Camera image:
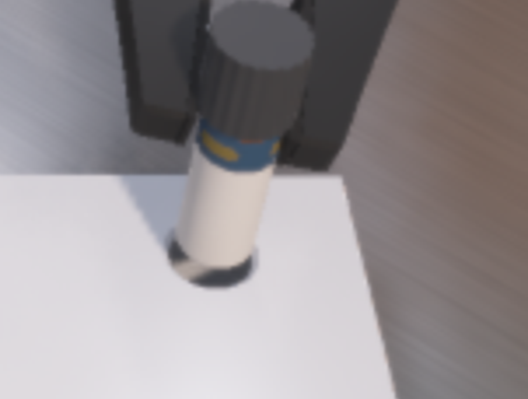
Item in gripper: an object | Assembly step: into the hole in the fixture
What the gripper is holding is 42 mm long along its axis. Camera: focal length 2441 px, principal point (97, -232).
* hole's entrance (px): (211, 252)
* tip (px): (214, 241)
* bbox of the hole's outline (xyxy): [169, 222, 253, 284]
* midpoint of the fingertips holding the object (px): (236, 143)
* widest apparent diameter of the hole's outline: 85 px
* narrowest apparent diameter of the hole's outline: 61 px
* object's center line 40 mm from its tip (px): (260, 43)
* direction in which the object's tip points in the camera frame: [-0.14, 0.81, 0.57]
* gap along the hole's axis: 4.0 mm
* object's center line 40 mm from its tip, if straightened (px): (250, 41)
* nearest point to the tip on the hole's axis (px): (214, 234)
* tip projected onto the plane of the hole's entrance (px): (210, 260)

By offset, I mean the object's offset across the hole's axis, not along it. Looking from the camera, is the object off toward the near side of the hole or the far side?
Near side

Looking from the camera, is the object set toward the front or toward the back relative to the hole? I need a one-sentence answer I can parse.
It is set toward the front.

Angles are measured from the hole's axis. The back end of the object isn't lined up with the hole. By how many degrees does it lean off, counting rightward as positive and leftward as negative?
+2°
